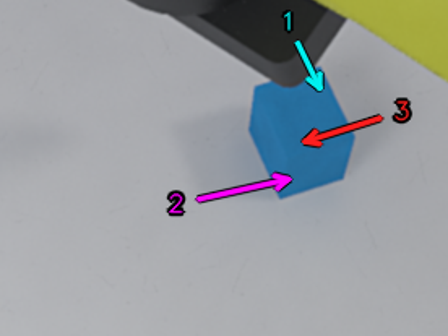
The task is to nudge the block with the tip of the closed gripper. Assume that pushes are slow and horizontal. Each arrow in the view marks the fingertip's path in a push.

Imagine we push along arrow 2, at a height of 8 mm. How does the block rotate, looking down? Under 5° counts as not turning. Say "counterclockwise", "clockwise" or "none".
counterclockwise
